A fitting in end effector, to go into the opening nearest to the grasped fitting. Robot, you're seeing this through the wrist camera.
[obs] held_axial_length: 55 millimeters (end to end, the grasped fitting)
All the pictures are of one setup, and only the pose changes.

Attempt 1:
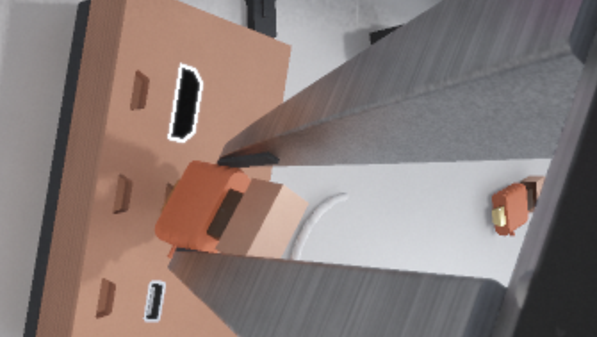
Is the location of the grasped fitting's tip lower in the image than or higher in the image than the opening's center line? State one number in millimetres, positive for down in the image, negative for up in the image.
-1.7

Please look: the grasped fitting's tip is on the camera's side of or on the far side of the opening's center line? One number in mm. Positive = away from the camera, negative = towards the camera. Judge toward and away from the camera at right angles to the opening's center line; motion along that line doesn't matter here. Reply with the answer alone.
-0.6
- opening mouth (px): [170, 202]

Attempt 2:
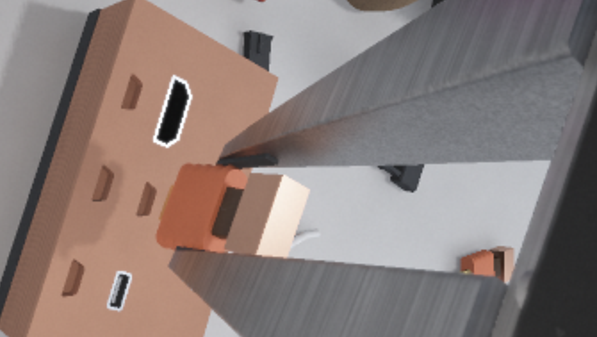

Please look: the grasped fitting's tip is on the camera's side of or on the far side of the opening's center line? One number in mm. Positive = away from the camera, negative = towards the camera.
-2.3
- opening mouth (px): [147, 200]
